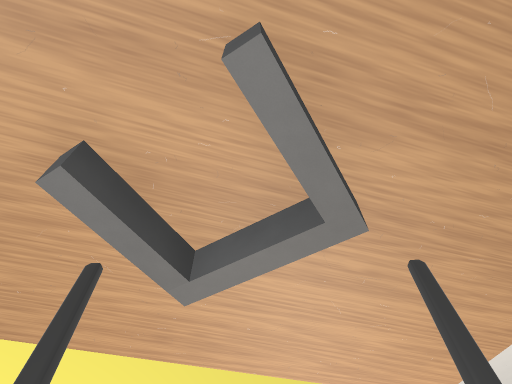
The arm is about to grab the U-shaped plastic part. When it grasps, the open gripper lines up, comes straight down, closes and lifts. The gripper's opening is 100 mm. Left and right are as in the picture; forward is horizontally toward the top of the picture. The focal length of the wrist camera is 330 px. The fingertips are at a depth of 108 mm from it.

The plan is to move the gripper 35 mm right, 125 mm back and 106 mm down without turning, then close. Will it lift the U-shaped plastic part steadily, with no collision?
No.

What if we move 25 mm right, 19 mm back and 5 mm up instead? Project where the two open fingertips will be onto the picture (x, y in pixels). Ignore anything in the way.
(183, 314) and (469, 311)
